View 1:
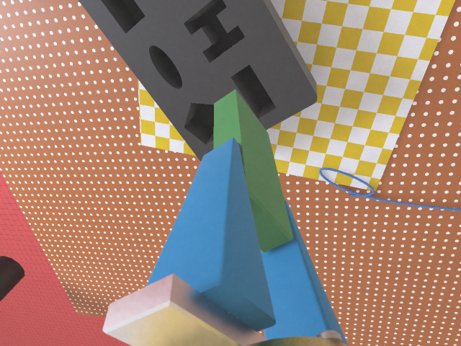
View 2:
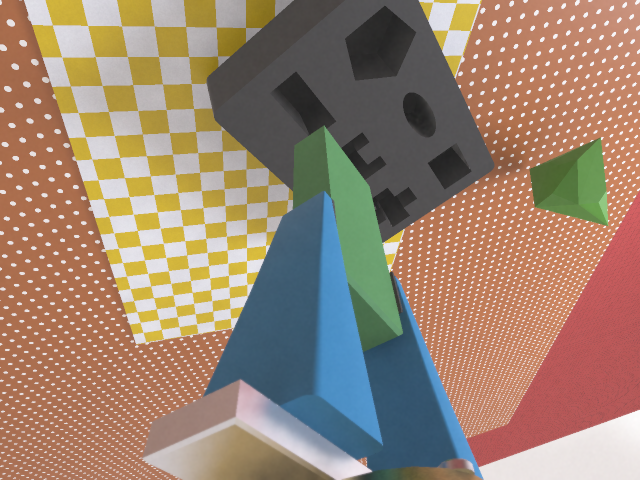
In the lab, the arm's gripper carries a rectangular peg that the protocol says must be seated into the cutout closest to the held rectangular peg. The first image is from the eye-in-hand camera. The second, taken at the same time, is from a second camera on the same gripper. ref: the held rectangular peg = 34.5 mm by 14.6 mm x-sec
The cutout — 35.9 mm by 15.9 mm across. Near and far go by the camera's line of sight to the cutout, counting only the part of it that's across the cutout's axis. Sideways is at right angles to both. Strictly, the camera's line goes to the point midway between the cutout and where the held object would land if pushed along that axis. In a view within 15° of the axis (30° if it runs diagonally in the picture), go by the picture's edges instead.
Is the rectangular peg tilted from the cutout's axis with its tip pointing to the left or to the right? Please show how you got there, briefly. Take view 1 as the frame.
Tip at (242, 117)
50 mm back along its center line: (248, 170)
If it were straight, that would be at (222, 156)
The difference has a component of 30.0 px to the right
At about 2.2 px/mm, that's 30.0 / 2.2 = 13.6 mm
Its rear end leans asin(13.6 / 50) = 16° that way, so its tip points to the left
Answer: left

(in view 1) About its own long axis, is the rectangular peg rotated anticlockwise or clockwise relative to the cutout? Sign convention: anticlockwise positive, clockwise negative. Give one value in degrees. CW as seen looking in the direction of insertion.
-1

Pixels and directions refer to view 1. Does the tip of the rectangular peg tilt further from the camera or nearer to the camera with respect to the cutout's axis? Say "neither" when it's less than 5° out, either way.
neither
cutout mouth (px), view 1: (253, 92)
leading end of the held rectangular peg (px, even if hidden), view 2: (333, 165)
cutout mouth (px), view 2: (304, 107)
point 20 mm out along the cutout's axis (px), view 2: (315, 129)
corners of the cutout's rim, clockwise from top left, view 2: (269, 93), (296, 71), (336, 121), (312, 140)
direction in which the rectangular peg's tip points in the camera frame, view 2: [-0.03, -0.62, 0.78]
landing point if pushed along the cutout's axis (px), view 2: (304, 107)
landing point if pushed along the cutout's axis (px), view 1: (254, 93)
